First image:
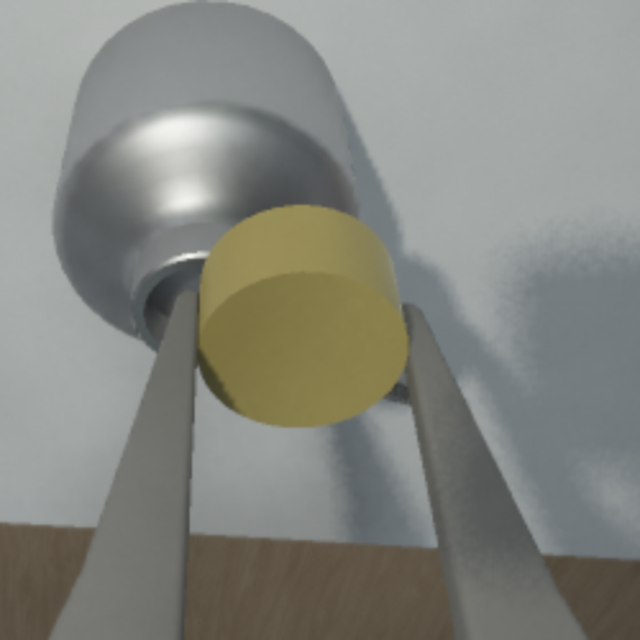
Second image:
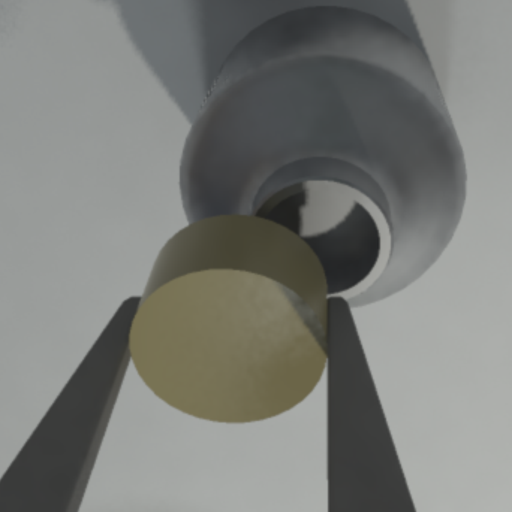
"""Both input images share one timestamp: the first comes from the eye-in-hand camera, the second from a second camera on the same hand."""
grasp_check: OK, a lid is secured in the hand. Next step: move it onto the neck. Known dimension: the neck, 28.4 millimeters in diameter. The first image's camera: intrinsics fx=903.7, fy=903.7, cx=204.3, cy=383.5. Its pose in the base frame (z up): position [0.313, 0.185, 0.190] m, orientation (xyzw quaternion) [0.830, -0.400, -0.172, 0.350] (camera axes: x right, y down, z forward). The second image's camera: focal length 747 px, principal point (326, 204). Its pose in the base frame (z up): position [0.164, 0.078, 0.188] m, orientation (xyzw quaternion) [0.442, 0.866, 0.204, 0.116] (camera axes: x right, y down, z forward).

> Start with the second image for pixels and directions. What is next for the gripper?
Move the lid 14.0 mm right and 11.5 mm towards the camera. Then guide it straight on.
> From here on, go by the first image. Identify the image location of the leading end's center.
(296, 286)
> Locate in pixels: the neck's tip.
(206, 315)
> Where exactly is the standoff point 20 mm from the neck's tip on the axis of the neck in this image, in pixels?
(205, 393)
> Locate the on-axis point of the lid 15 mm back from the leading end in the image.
(300, 342)
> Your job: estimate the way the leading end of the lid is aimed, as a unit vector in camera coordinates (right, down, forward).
[0.03, -0.70, 0.72]
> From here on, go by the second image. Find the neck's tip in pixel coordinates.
(319, 244)
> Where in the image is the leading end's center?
(239, 289)
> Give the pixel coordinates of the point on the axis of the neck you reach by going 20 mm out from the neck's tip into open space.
(316, 304)
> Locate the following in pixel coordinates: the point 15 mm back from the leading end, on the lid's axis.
(230, 338)
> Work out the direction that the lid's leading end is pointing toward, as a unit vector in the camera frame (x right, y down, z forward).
[0.00, -0.48, 0.88]
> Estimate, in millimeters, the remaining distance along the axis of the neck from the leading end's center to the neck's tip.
1.8 mm
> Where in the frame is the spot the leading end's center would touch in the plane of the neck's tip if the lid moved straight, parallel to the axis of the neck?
(240, 284)
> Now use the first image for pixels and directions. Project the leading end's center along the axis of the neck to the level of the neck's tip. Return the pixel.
(295, 280)
